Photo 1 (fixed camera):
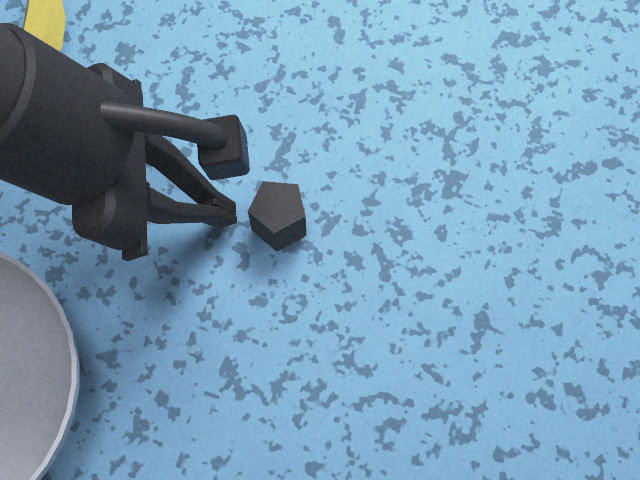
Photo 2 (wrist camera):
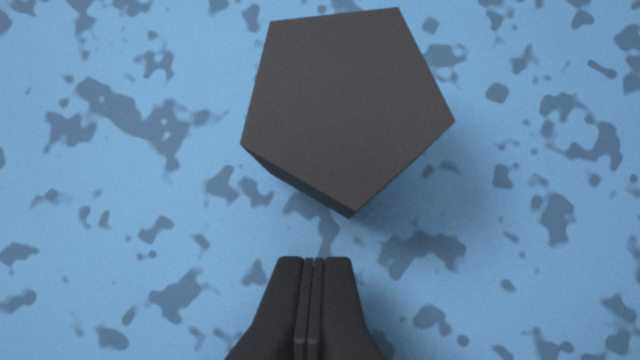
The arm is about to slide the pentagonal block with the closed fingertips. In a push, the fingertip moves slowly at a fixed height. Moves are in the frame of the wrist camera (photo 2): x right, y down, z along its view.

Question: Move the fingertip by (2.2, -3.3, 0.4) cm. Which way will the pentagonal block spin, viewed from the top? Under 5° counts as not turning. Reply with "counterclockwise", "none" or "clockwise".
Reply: counterclockwise

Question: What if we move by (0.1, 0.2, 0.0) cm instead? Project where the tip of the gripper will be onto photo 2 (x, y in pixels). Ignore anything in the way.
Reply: (319, 296)
